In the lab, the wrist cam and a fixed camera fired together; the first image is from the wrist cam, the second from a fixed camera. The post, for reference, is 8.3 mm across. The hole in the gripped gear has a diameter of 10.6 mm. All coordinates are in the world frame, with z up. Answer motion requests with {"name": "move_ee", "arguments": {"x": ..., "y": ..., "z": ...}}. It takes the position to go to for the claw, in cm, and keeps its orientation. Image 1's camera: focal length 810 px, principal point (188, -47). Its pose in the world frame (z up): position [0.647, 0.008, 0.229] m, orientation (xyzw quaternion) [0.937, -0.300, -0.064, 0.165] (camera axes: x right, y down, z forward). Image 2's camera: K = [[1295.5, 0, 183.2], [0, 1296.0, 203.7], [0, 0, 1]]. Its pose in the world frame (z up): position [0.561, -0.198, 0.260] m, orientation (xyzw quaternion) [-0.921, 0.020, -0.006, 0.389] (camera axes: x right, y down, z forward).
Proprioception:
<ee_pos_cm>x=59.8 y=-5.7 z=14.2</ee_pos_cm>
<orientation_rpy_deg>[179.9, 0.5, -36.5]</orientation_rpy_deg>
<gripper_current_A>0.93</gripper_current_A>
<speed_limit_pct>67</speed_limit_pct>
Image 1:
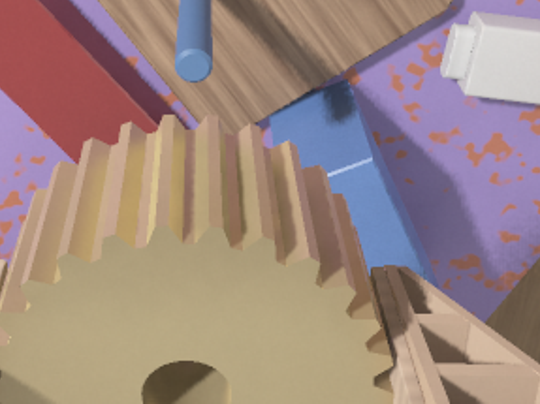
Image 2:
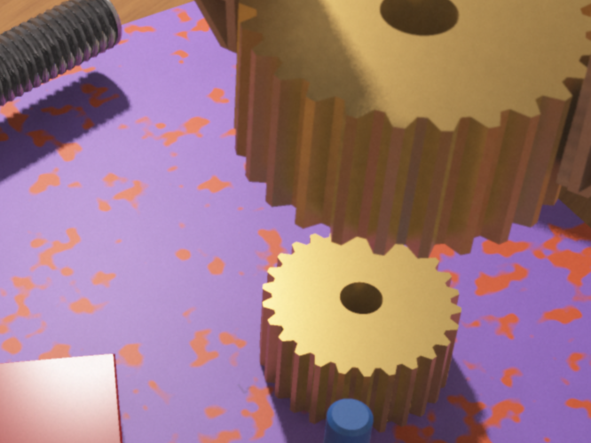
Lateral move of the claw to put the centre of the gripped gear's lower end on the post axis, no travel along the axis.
{"name": "move_ee", "arguments": {"x": 59.6, "y": -5.9, "z": 14.2}}
